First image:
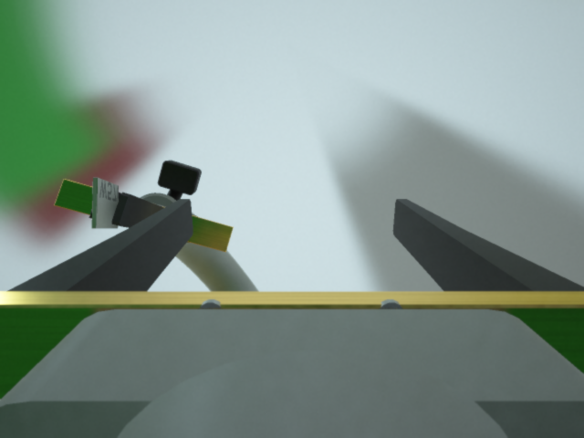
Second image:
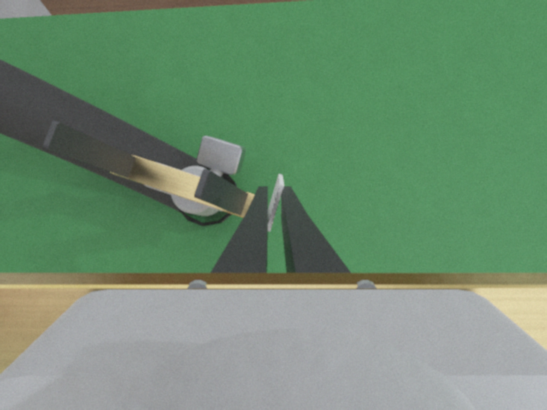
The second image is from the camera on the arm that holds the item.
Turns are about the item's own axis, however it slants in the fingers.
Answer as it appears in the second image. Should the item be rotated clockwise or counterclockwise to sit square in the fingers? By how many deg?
Counterclockwise, 16.1°
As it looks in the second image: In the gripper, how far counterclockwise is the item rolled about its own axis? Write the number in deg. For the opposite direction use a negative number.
-16.1
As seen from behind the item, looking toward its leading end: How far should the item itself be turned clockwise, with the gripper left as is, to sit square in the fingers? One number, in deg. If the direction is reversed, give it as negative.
-16.1
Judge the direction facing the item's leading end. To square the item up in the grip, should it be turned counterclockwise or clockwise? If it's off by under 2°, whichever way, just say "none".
Clockwise
